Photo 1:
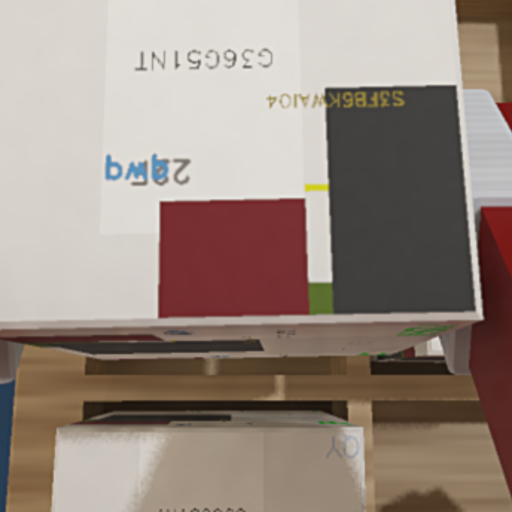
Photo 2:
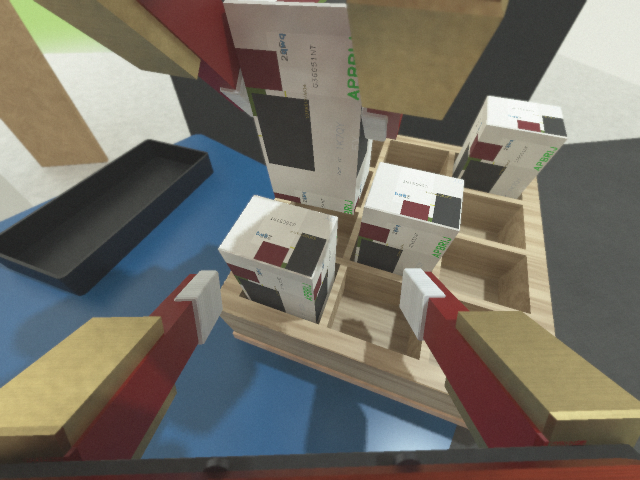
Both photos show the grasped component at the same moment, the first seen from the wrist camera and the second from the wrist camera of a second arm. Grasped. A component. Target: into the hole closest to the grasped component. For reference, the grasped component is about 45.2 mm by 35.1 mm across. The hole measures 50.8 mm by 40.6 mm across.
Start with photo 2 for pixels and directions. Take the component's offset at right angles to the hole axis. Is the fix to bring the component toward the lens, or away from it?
Away from the lens, 2 mm.

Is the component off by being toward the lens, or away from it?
Toward the lens, 2 mm.

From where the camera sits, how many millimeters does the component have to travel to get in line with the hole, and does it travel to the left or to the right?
5 mm, to the left

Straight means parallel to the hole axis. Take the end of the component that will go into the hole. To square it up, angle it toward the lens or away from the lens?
Away from the lens

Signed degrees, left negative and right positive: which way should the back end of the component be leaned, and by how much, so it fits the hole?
+2°

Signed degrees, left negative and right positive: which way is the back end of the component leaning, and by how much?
-2°
